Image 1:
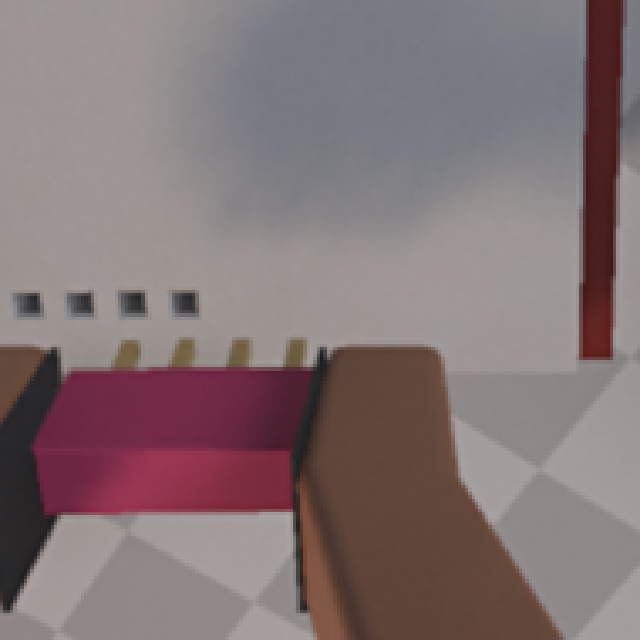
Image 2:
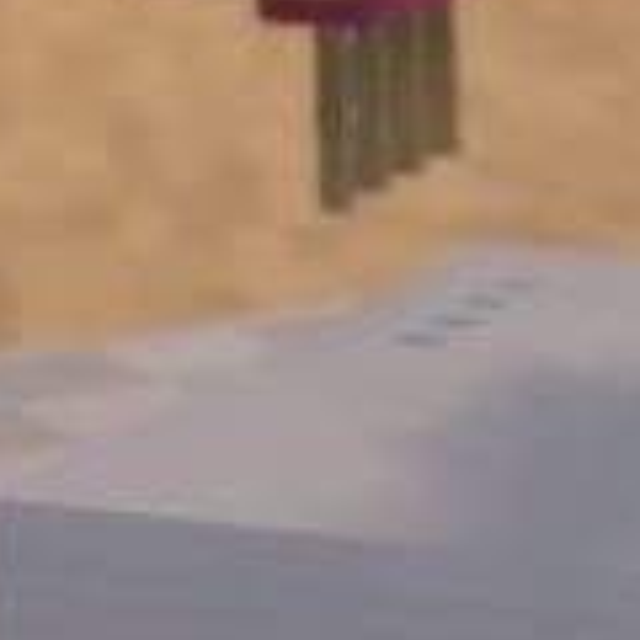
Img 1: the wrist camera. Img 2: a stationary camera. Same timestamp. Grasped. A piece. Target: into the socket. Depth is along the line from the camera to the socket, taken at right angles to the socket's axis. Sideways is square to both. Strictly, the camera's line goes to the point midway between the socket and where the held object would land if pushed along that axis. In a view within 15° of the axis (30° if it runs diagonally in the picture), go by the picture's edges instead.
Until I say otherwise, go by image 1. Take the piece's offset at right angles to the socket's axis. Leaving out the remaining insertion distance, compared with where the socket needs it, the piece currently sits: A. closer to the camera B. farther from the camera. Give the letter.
A
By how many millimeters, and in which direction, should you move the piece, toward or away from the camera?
5.8 mm away from the camera
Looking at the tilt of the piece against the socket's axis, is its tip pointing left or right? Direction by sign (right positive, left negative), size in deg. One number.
-1
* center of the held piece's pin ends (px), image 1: (215, 346)
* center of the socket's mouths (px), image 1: (106, 305)
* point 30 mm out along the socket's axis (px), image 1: (26, 451)
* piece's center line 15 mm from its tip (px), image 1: (191, 421)
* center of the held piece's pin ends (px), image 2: (392, 182)
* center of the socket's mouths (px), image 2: (472, 310)
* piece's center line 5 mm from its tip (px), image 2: (389, 93)
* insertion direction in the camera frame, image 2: [0.02, 1.00, 0.10]
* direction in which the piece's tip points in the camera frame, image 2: [0.03, 0.99, 0.12]
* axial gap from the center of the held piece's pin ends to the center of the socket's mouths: 9.9 mm
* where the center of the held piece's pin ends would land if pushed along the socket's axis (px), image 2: (394, 356)
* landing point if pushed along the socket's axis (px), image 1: (231, 303)
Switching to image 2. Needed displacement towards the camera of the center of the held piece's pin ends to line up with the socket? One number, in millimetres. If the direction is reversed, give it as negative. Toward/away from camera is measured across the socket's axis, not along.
-11.3
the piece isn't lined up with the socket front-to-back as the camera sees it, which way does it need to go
back, away from the camera
